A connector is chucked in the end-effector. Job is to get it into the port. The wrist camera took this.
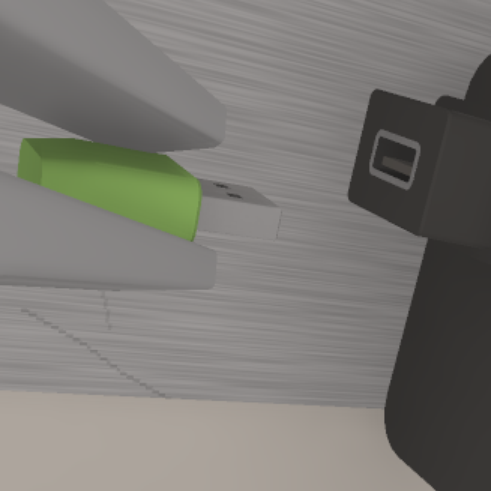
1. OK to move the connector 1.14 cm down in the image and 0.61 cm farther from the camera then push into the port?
No. That move goes the wrong way. Roll the connector 2.1° counterclockwise, as seen from its back end. Move the connector 1.14 cm up in the image and 0.61 cm farther from the camera. Then guide it straight in.
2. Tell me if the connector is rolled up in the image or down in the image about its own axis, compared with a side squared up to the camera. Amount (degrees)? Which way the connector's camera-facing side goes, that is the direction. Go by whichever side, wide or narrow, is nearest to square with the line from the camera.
11.6° down
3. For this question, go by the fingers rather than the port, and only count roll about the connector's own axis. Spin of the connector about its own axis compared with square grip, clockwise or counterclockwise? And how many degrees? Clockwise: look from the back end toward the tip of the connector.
24.5° clockwise
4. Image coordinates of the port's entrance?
(393, 158)
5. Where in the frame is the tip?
(264, 213)
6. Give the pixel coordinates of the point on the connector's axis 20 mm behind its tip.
(117, 190)
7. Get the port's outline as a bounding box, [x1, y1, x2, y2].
[371, 135, 417, 183]
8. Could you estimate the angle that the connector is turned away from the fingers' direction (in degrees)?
32.0
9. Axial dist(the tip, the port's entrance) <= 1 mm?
no
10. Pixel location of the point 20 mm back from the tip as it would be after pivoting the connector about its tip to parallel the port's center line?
(118, 185)
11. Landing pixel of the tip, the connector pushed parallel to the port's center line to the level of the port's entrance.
(398, 239)
